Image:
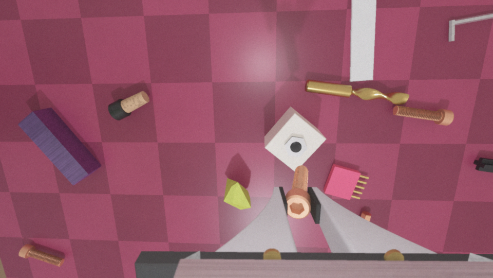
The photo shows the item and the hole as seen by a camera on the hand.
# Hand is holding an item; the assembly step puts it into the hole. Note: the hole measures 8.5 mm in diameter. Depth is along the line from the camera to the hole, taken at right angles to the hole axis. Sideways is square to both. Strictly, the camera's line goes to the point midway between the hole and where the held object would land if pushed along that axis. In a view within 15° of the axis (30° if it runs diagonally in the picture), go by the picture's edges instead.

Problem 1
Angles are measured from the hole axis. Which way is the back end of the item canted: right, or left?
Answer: It's canted left.

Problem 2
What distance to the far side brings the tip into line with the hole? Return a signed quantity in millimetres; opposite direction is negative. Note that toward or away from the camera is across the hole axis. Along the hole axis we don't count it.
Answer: -3.6

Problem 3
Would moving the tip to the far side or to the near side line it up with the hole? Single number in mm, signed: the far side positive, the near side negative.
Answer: -3.6

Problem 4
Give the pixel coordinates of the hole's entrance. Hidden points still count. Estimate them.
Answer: (295,147)

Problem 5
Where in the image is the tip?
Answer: (301,171)

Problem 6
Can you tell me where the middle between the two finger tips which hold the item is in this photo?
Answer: (294,195)

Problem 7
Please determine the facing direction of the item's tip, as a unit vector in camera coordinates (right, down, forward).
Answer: [0.26, -0.27, 0.93]

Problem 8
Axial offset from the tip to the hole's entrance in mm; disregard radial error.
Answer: 34.6 mm

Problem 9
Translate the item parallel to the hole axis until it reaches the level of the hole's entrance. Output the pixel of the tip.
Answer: (294,152)

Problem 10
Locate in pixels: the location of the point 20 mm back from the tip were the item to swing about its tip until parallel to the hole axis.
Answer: (307,185)
